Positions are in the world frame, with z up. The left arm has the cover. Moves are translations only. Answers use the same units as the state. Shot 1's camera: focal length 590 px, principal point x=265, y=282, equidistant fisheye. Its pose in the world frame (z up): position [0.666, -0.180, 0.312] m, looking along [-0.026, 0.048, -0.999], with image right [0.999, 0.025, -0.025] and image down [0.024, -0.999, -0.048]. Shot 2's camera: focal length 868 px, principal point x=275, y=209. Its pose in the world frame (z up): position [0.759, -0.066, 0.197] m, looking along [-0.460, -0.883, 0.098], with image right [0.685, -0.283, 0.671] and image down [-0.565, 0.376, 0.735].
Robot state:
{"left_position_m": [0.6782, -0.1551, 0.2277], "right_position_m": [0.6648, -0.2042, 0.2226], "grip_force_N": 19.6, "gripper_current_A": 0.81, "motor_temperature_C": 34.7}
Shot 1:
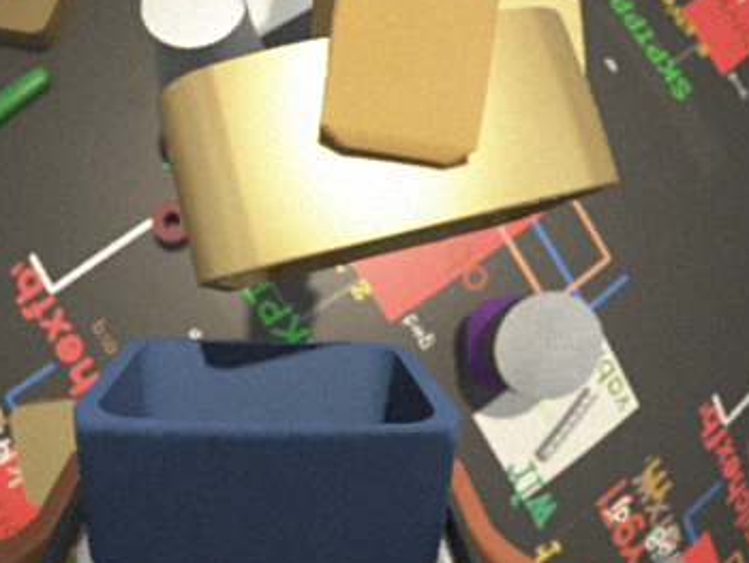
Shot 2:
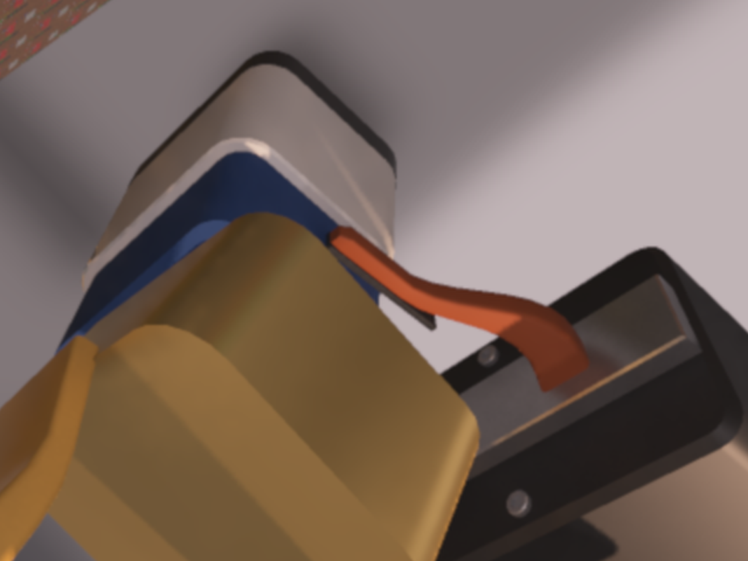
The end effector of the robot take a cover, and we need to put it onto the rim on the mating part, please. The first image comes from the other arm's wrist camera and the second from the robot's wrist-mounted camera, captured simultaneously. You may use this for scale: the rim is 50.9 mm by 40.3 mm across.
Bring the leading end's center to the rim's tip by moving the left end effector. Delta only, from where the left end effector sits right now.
[-0.0190, -0.0199, -0.0039]
